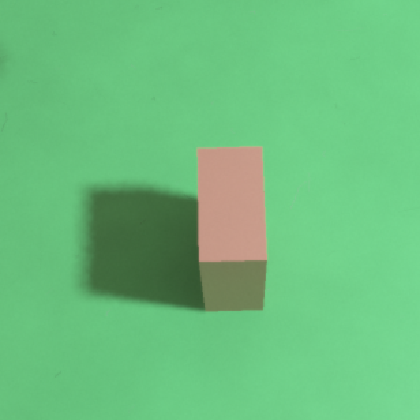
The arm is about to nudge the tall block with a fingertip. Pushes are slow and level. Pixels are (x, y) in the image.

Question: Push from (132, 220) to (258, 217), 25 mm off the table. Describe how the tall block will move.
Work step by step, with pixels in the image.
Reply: In the image, it goes mostly right.
The center of mass is at (232, 233). Projected to the push's height, it's at (232, 242).
The push's line passes above the center of mass.
Pushing right, above the center of mass, turns it clockwise.
Answer: It slides, and turns clockwise by about 60° (seen from above).
